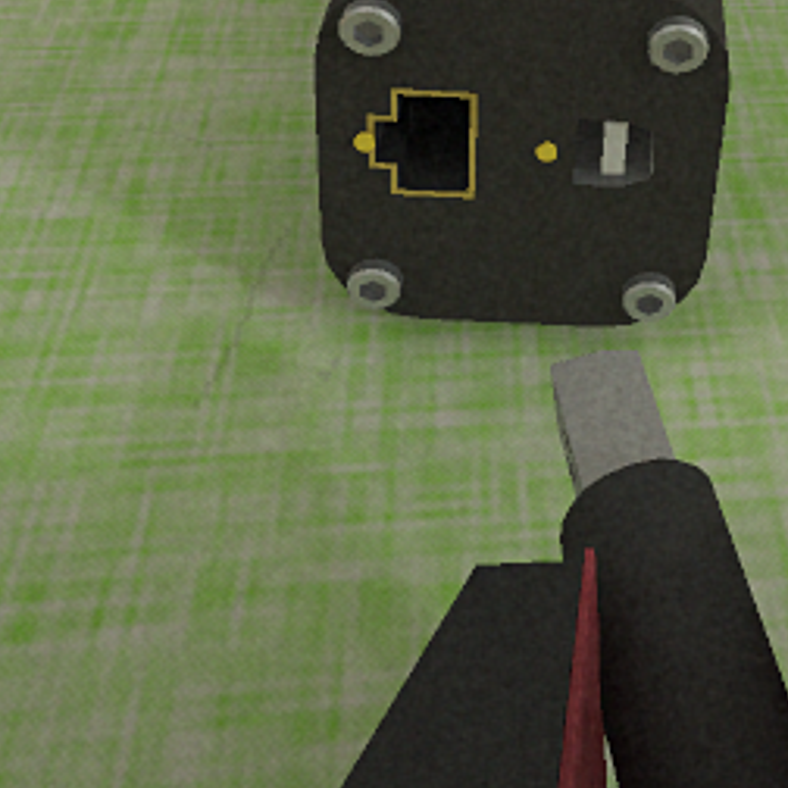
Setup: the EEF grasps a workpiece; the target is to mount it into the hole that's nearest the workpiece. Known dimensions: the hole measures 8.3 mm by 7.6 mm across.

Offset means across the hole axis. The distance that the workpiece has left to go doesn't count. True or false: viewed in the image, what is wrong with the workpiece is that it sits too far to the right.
False
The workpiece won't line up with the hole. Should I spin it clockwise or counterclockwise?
Spin it 8° clockwise.
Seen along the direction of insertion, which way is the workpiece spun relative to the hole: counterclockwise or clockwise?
It's spun counterclockwise.
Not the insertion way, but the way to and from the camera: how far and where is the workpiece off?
2.5 mm too far from the camera
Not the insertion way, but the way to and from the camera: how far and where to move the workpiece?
2.5 mm closer to the camera
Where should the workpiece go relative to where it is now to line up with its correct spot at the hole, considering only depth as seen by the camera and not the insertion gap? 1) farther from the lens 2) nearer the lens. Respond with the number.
2
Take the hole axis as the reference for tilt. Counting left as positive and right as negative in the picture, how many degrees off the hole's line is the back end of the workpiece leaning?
-16°
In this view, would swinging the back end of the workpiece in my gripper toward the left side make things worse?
No
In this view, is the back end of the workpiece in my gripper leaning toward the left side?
No
